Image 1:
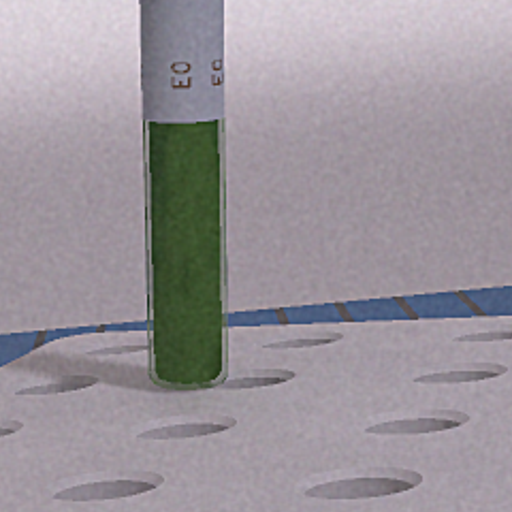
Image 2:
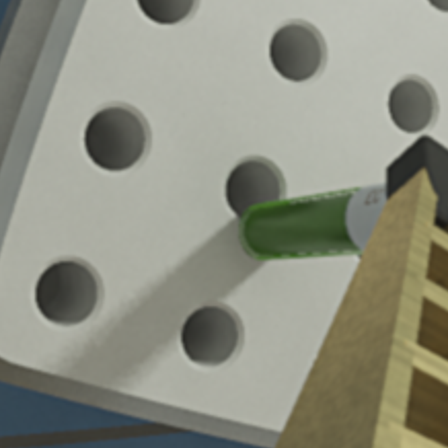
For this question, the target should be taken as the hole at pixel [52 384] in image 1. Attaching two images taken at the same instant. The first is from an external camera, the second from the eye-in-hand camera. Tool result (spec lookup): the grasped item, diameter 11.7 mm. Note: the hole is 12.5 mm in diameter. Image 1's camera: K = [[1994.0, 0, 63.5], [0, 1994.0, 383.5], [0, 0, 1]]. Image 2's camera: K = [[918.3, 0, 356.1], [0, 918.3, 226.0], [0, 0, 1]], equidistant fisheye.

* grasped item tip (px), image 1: [188, 380]
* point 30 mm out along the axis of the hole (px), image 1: [31, 189]
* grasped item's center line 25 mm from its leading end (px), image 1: [185, 213]
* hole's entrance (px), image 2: [211, 337]
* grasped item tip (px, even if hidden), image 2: [261, 232]
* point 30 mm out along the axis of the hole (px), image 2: [277, 358]
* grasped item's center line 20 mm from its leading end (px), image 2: [314, 226]
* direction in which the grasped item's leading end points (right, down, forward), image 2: [-0.58, 0.06, 0.81]
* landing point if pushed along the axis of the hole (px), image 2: [259, 232]
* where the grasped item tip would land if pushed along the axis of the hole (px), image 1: [189, 385]
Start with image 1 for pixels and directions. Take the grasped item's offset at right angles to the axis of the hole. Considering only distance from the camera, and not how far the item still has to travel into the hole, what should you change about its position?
Move it farther from the camera
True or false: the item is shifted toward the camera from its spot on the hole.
True
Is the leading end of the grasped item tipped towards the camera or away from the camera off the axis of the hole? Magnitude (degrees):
away, 5°
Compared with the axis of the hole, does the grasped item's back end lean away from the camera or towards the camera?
towards
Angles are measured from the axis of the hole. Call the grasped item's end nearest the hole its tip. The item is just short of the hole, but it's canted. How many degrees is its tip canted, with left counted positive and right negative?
+4°
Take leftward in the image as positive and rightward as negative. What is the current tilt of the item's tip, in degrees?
4°
